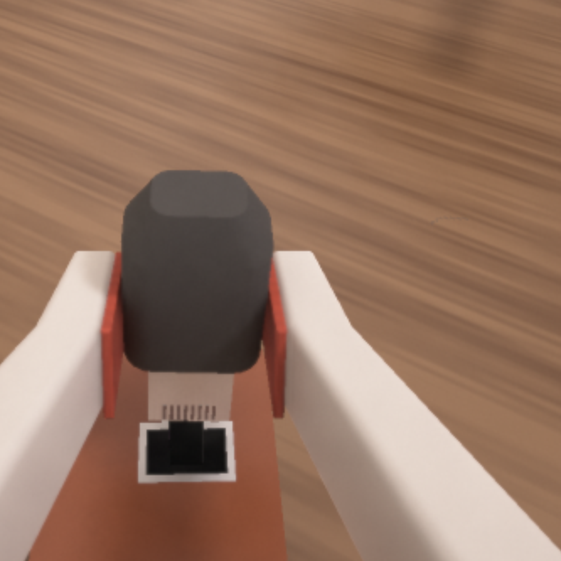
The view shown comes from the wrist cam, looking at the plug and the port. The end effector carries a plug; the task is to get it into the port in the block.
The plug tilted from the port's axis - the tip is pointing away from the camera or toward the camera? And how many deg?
3° toward
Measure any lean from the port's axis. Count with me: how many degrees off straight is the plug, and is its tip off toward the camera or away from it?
3 degrees, toward the camera.
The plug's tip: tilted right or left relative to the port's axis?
Left
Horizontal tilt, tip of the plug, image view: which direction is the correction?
Right
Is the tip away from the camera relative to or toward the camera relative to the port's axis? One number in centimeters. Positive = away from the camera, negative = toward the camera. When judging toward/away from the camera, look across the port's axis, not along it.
+0.39
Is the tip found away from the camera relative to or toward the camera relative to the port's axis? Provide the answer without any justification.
Away
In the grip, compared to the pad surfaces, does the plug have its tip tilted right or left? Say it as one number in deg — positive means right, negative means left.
-2
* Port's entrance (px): (186, 451)
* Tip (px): (188, 401)
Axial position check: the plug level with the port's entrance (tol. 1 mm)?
No
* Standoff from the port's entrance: 0.68 cm
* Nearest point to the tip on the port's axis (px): (186, 426)
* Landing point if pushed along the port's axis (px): (188, 425)
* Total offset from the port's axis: 0.40 cm
